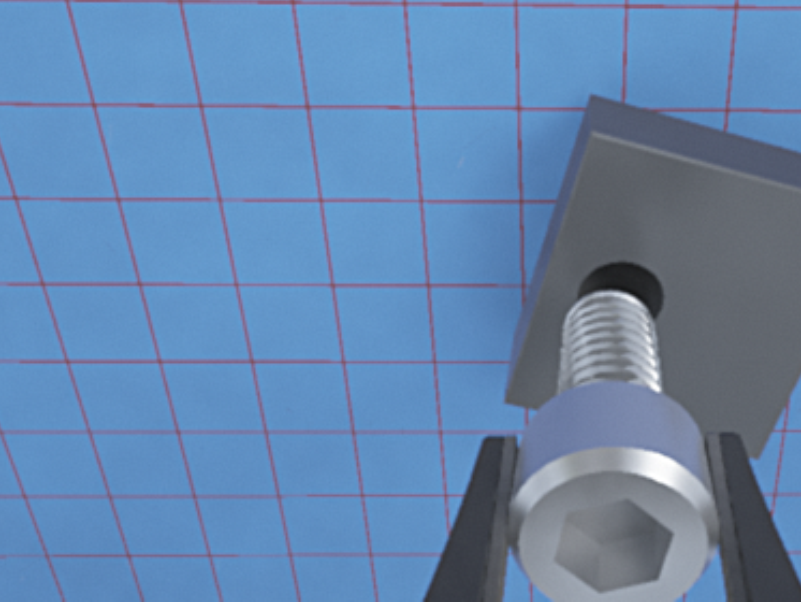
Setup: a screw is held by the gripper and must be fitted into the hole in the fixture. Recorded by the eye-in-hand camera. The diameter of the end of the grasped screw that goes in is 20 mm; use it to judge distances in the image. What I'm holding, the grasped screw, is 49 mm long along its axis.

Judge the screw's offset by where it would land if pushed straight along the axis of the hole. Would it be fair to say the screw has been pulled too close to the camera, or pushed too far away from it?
pulled
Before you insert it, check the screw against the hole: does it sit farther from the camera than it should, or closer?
Closer
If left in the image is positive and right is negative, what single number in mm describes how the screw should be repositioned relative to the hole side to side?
-3.1 mm
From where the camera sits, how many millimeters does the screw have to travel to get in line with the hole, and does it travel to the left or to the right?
3.1 mm, to the right
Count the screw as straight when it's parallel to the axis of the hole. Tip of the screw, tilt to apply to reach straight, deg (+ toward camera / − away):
4°
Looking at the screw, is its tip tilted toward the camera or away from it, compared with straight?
away
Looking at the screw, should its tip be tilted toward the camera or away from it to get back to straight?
toward
